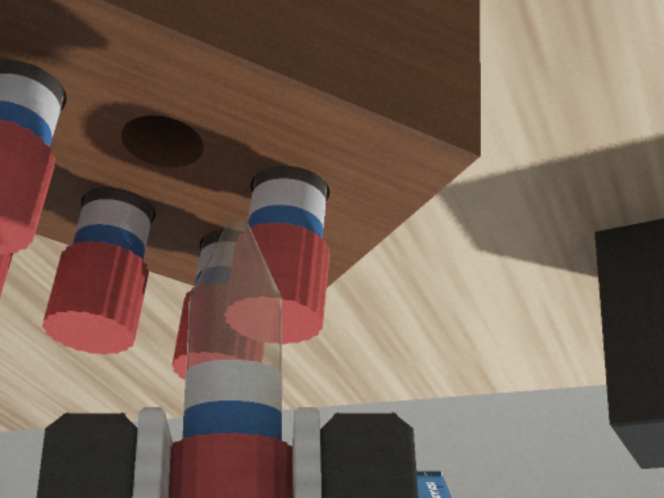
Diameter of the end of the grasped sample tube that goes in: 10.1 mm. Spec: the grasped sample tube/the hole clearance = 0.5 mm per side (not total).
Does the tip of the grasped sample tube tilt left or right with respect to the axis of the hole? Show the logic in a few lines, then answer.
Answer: Tip at (237, 225)
30 mm back along its center line: (231, 494)
If it were straight, that would be at (197, 483)
The difference has a component of 37.1 px right
At about 10.15 px/mm, that's 37.1 / 10.15 = 3.7 mm
Its back end leans asin(3.7 / 30) = 7° that way, so its tip points left
Answer: Left

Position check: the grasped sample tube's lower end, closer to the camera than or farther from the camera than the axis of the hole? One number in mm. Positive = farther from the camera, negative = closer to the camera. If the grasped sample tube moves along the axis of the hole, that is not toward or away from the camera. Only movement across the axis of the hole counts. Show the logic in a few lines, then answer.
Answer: Tip at (237, 225), hole at (162, 142)
Gap along the axis ≈ 18.1 mm
Pushed straight in, it lands at (256, 103)
Its miss has a component of 56.3 px closer to the camera
Scale that way ≈ 4.87 px/mm
Offset = 56.3 / 4.87 = 11.6 mm
Answer: -11.6

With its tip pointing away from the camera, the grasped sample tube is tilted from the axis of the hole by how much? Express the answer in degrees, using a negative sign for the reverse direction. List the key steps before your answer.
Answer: If it were straight, the grasped sample tube would be seen about 57° from end-on
It's seen about 63° from end-on
Its back end leans 63 - 57 = 6° farther from the camera, so its tip points closer to the camera
Answer: -6
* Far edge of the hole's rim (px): (159, 166)
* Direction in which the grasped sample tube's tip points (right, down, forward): [0.00, -0.89, 0.45]
